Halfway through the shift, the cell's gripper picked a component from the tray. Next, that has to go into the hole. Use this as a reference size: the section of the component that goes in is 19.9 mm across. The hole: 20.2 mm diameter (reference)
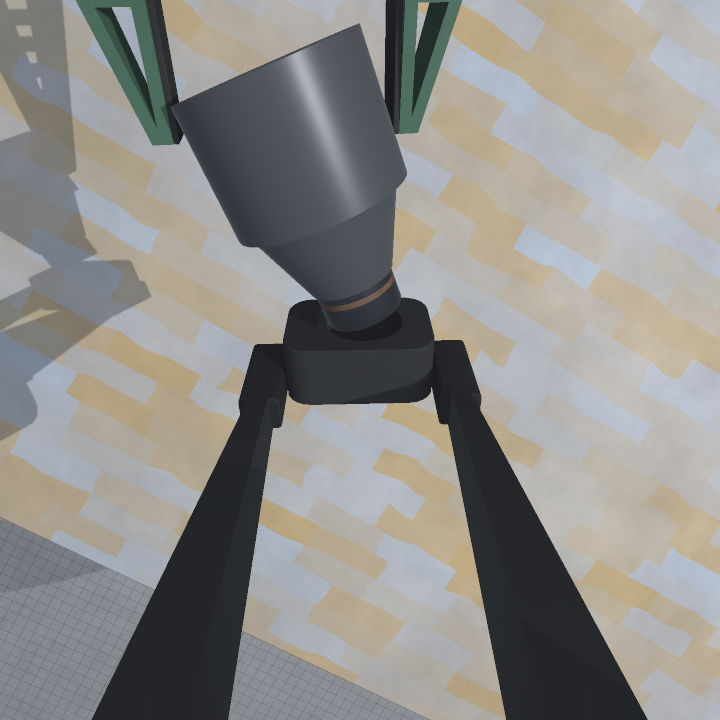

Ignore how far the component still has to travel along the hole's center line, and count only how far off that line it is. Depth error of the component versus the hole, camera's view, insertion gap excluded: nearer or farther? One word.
nearer
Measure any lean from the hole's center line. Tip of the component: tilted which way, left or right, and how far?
20° to the right
